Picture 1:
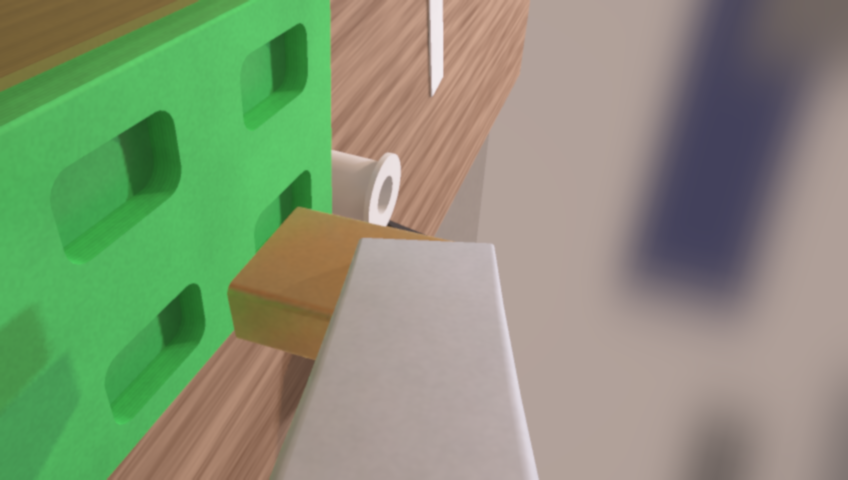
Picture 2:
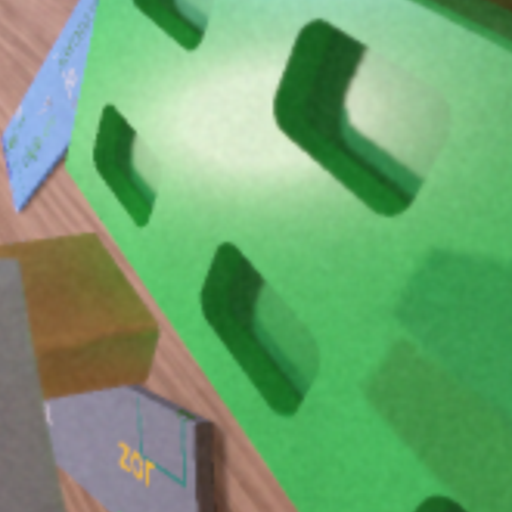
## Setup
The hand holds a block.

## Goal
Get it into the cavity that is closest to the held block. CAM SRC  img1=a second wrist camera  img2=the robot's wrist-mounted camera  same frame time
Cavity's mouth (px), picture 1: (124, 184)
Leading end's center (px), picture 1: (270, 269)
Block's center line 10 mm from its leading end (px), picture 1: (335, 285)
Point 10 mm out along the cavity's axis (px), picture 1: (185, 200)
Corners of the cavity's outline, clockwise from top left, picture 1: (43, 181), (171, 101), (184, 185), (71, 275)
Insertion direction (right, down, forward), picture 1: [-0.94, -0.25, 0.22]
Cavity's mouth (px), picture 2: (253, 326)
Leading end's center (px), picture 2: (117, 303)
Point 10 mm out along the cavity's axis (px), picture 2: (189, 334)
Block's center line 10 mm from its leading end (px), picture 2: (43, 314)
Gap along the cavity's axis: 22.8 mm
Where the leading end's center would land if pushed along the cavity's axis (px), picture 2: (273, 285)
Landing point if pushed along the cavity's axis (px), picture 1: (132, 229)
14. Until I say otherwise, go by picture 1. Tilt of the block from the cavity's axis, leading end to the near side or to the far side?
Far side
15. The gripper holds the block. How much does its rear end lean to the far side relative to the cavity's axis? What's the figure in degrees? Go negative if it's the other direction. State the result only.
-2
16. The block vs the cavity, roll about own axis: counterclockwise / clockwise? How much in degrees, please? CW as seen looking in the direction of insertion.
Counterclockwise, 2°
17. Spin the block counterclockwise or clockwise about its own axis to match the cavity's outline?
Clockwise
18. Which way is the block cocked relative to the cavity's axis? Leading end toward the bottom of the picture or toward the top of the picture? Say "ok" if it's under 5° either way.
ok
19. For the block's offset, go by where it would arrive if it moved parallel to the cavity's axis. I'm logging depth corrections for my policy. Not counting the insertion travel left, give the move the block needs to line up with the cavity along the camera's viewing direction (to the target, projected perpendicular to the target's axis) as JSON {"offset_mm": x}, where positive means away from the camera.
{"offset_mm": -5.0}
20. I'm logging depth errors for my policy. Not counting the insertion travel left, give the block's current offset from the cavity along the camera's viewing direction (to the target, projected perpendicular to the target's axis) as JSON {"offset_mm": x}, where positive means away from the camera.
{"offset_mm": 5.0}
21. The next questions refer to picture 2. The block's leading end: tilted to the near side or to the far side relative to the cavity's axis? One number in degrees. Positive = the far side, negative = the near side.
-2
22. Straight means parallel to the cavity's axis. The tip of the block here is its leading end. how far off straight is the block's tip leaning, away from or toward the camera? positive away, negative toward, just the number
-2°
